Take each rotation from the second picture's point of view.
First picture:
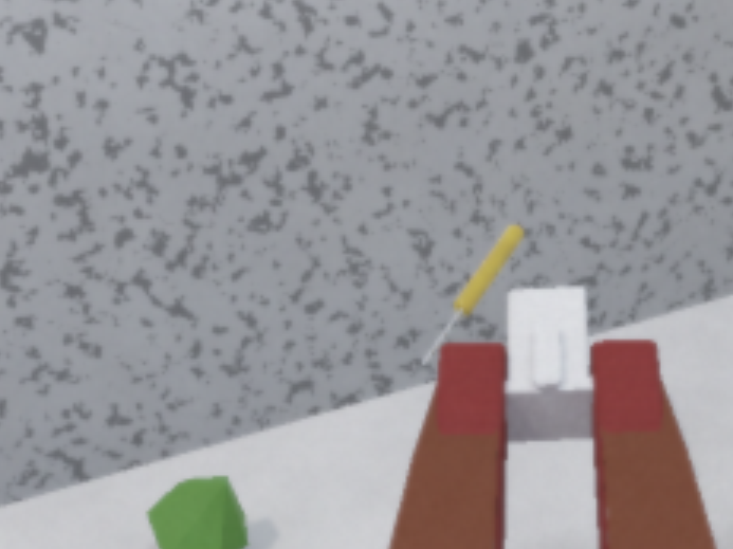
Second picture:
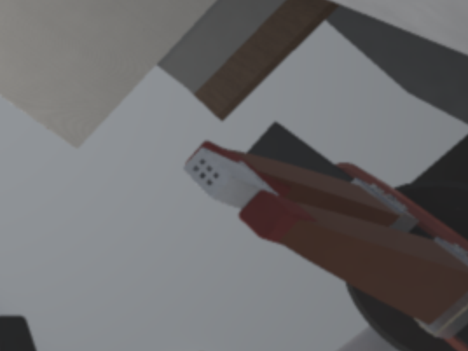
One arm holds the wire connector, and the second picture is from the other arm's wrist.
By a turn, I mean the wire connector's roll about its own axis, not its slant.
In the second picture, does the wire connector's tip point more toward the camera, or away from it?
Toward

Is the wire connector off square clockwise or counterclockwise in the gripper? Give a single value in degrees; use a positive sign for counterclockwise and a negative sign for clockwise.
-2

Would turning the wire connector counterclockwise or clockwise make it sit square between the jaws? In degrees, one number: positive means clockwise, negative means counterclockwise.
-2
